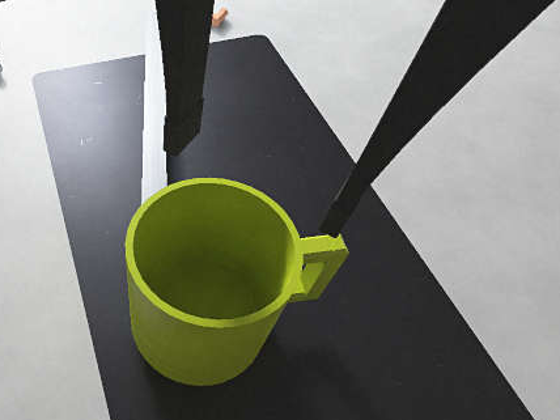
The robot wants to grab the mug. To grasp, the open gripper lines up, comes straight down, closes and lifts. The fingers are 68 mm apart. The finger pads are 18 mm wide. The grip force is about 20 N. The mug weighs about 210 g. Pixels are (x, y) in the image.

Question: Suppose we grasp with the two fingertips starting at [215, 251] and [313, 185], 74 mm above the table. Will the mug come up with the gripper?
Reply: Yes.
